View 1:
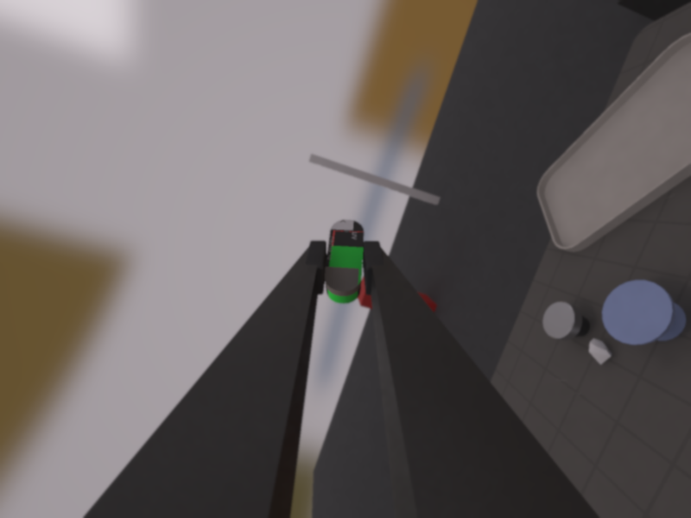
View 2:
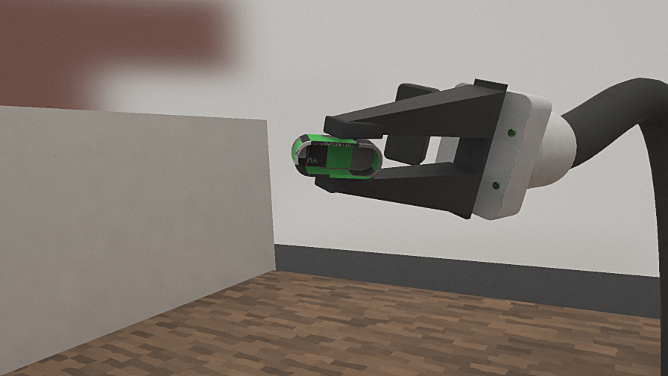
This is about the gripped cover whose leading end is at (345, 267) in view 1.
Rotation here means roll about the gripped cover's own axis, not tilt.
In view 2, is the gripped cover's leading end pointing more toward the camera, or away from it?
toward
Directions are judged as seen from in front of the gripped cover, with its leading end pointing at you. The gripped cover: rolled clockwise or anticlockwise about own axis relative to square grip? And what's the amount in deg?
4.0° anticlockwise
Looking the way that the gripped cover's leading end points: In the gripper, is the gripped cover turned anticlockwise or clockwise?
clockwise
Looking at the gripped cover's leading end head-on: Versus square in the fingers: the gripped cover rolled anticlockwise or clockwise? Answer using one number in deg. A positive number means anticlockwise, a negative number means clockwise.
4.0
